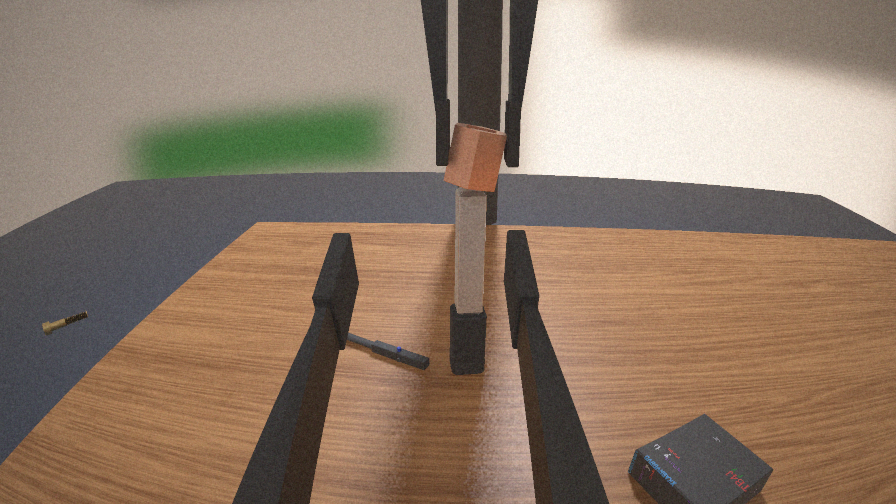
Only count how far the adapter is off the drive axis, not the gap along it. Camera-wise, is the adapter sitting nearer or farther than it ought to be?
nearer
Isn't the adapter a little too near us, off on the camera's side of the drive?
Yes
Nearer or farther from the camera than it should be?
nearer
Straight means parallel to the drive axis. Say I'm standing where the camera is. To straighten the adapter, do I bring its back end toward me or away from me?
Toward
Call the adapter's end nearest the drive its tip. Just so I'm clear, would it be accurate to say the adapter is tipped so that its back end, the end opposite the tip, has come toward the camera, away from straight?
No
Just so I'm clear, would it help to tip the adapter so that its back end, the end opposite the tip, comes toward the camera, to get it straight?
Yes
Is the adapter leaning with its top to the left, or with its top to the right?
Top to the right
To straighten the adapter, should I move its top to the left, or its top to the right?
Top to the left
